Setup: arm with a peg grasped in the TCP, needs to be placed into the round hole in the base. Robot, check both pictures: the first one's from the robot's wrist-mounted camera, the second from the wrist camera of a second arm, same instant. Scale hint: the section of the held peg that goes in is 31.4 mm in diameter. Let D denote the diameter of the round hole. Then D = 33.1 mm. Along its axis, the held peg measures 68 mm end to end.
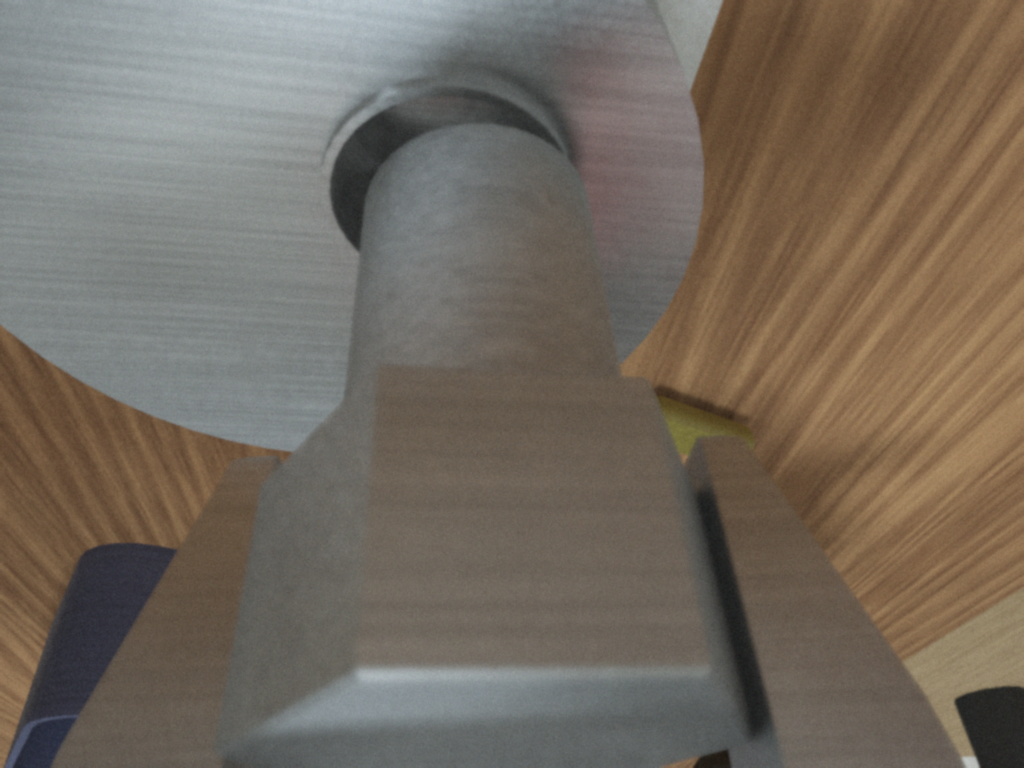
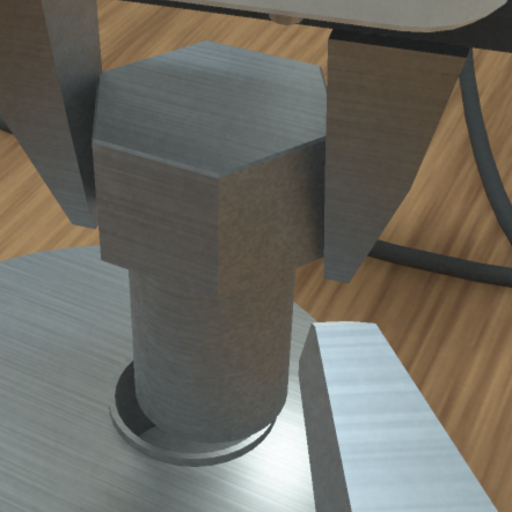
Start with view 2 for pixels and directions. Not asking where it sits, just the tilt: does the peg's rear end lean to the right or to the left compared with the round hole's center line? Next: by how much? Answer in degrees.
0°
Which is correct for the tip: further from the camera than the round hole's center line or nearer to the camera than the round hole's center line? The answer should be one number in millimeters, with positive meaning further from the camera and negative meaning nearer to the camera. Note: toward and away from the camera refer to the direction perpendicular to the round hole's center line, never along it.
-1.8
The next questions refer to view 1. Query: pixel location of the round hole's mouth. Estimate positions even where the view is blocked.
(448, 203)
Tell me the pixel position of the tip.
(477, 223)
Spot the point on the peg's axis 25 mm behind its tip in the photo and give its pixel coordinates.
(483, 360)
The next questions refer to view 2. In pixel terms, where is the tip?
(211, 385)
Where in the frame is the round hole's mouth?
(193, 393)
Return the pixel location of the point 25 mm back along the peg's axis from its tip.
(211, 293)
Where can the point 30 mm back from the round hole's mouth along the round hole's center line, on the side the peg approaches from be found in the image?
(191, 284)
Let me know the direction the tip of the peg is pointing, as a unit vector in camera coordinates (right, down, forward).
[0.05, 0.79, 0.61]
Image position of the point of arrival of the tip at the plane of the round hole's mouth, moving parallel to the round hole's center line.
(211, 399)
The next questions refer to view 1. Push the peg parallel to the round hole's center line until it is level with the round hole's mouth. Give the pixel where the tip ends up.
(477, 204)
